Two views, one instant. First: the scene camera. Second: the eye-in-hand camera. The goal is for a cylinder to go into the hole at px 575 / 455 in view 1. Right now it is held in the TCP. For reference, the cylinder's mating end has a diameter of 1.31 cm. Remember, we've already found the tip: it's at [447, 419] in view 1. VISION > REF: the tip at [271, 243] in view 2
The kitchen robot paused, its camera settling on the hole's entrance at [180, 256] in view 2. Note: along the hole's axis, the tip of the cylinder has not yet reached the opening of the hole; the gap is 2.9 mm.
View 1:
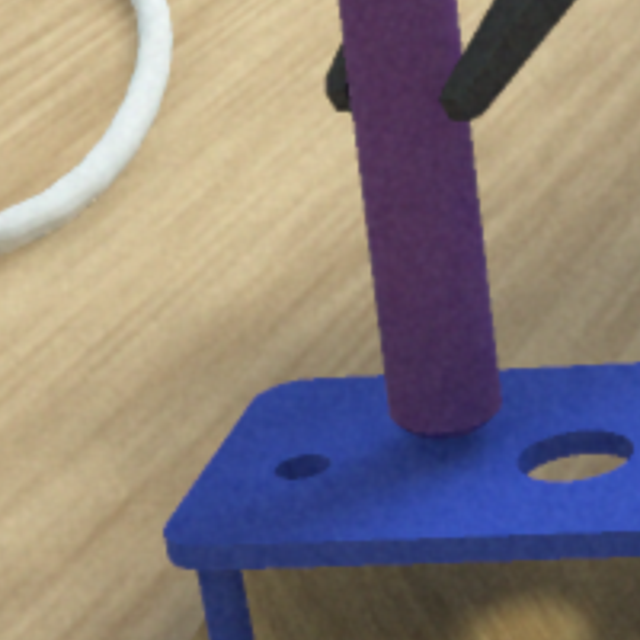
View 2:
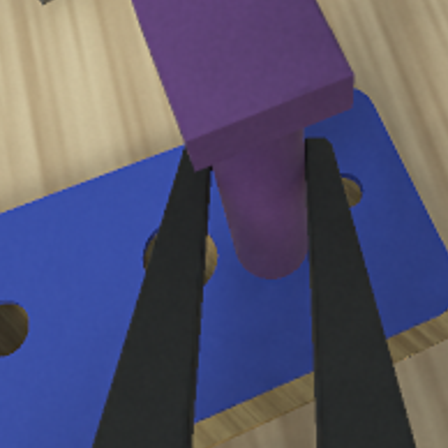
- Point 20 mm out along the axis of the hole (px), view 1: [549, 289]
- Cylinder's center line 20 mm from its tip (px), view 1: [428, 259]
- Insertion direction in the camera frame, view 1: [0.15, 0.96, 0.23]
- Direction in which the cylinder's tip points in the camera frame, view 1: [0.11, 0.95, 0.28]
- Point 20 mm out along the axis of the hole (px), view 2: [172, 223]
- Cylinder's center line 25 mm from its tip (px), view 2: [264, 196]
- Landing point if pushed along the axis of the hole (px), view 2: [271, 248]
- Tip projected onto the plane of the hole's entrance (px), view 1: [450, 443]
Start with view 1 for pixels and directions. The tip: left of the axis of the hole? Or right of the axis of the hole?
Left
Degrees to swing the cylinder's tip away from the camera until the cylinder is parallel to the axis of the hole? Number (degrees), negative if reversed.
-3.0
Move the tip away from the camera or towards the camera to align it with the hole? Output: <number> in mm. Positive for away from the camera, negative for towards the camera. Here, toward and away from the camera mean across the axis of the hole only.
-9
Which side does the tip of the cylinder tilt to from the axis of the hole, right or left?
Left
